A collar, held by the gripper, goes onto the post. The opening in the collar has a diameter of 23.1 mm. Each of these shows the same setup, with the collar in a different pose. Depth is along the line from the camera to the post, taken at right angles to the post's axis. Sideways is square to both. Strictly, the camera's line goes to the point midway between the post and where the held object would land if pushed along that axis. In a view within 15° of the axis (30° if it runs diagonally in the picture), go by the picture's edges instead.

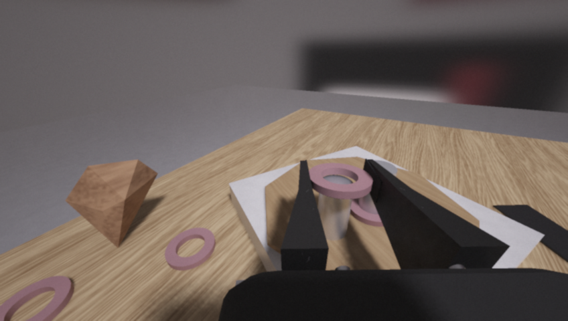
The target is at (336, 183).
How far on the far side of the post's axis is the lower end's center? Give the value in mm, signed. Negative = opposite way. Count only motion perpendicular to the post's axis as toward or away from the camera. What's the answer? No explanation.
-2.8
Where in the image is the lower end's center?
(338, 182)
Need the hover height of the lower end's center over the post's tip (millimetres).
3.0 mm

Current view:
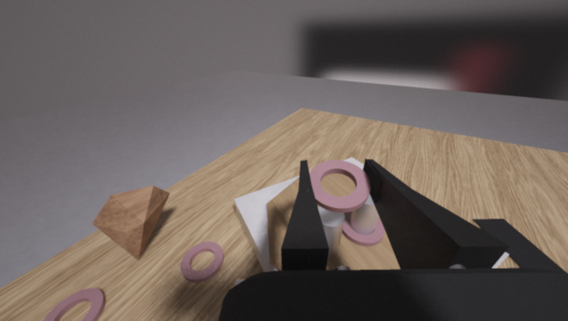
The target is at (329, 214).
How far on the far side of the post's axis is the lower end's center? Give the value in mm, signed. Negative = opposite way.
-4.5
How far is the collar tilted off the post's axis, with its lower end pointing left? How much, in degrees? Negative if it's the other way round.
-1
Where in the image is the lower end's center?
(337, 186)
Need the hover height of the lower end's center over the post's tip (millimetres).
32.1 mm

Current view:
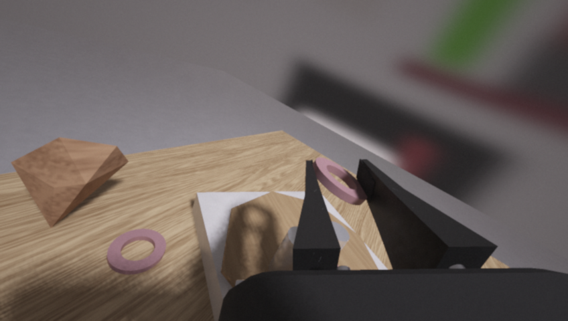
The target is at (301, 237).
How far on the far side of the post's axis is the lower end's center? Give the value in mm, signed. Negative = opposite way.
-1.6
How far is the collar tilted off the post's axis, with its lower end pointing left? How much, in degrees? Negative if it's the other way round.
8
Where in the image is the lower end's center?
(336, 182)
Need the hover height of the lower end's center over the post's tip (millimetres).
54.6 mm

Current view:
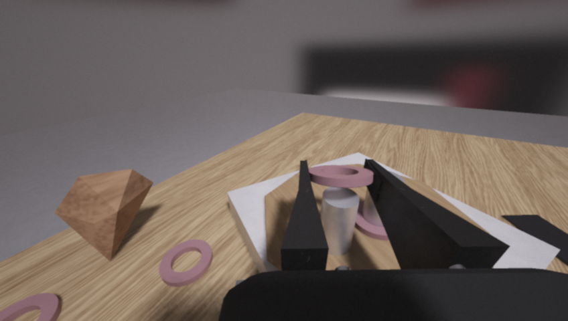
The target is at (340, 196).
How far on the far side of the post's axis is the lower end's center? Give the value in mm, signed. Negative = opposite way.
6.4
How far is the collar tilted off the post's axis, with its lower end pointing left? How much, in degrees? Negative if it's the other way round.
-5
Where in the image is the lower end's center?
(339, 178)
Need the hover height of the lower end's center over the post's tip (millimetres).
8.7 mm

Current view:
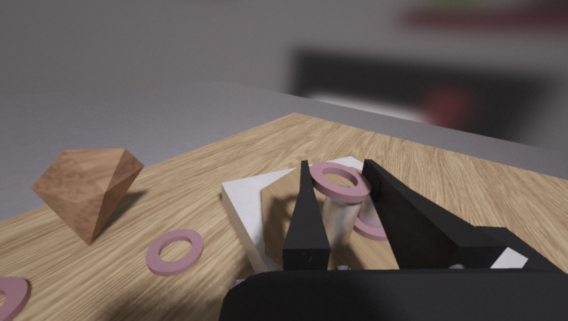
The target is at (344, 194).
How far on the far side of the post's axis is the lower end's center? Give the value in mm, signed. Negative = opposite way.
2.6
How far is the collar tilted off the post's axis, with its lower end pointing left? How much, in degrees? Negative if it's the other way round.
4
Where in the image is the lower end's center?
(337, 183)
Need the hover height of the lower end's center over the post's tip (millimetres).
5.0 mm

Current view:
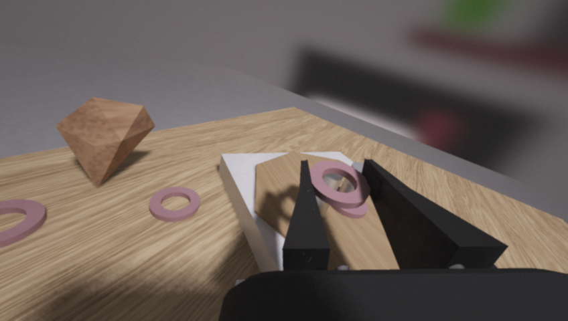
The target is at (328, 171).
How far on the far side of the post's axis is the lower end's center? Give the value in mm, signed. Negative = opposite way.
-22.2
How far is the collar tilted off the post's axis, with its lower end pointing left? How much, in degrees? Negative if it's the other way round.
-2
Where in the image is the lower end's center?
(337, 185)
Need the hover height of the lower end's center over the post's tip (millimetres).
4.2 mm
